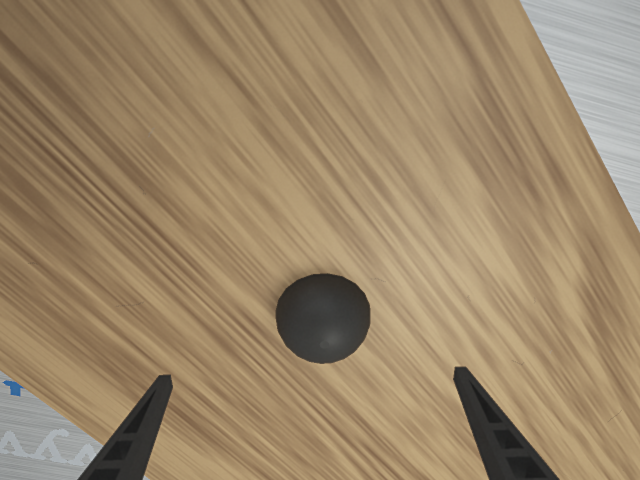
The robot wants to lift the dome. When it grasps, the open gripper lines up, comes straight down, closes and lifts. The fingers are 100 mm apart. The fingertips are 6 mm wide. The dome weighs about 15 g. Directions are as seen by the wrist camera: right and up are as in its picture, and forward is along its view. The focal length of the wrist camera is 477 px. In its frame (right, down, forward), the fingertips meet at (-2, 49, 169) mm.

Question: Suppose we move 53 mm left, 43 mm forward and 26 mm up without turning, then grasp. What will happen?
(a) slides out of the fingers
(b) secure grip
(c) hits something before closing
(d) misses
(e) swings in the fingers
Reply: c

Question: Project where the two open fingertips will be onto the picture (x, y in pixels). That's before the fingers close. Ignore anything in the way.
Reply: (81, 293) and (306, 287)
